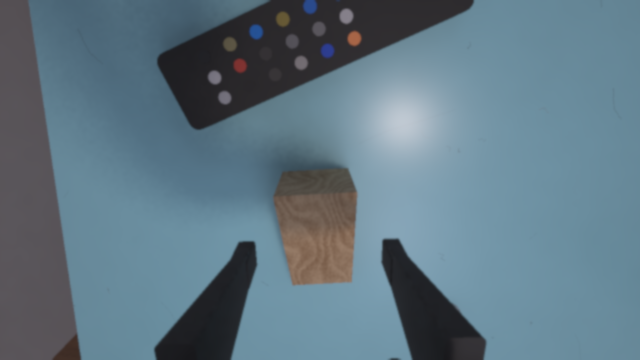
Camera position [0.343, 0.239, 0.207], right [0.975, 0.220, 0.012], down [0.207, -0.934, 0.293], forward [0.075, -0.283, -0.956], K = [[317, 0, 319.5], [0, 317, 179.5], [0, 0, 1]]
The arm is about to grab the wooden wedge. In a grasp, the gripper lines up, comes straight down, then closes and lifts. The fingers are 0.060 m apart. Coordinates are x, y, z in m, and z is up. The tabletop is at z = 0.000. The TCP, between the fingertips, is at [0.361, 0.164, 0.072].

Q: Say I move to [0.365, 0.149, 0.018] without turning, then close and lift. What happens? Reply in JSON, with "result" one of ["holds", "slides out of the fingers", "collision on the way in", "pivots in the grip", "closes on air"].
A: {"result": "holds"}

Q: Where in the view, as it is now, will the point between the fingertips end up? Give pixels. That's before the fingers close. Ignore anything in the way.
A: [318, 231]

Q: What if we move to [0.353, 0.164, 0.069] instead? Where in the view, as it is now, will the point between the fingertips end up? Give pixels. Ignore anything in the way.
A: [303, 246]

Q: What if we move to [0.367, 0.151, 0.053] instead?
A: [325, 257]
